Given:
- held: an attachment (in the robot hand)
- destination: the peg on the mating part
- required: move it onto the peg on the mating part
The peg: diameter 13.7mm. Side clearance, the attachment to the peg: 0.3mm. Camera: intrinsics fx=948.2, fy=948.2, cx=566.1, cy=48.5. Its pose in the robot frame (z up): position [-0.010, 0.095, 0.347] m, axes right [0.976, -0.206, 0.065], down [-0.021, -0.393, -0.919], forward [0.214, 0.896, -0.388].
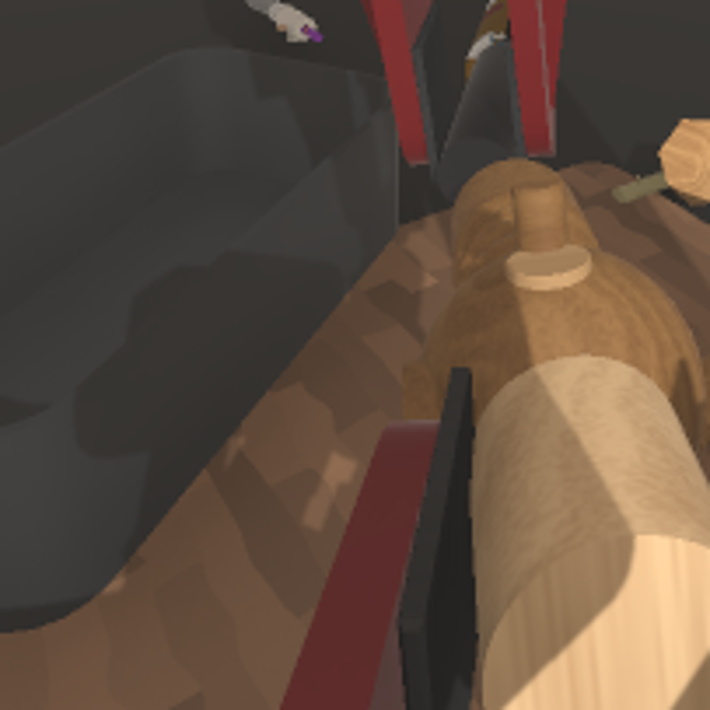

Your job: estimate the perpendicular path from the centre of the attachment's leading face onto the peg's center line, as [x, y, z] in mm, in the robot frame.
[-7.4, 1.8, 0.6]
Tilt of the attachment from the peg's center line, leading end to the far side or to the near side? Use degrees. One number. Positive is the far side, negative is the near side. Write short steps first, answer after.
Leading end at (515, 219)
50 mm back along its center line: (555, 374)
If it were straight, that would be at (484, 434)
The difference has a component of 65.5 px to the near side
At about 8.15 px/mm, that's 65.5 / 8.15 = 8.0 mm
Its back end leans asin(8.0 / 50) = 9° that way, so its leading end points to the far side
Answer: 9
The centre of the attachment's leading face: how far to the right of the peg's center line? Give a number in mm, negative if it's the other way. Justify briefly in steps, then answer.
Leading end at (515, 219), peg at (476, 175)
Gap along the axis ≈ 14.4 mm
Pushed straight on, it lands at (520, 181)
Its miss has a component of 44.6 px right
Scale that way ≈ 5.86 px/mm
Offset = 44.6 / 5.86 = 7.6 mm
Answer: 7.6
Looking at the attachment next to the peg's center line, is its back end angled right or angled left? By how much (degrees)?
7 deg right
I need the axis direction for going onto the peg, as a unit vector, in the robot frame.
[0.22, 0.97, -0.11]
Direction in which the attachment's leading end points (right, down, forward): [-0.14, -0.15, 0.98]
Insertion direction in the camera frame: [0.01, -0.28, 0.96]
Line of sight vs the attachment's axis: 19 deg
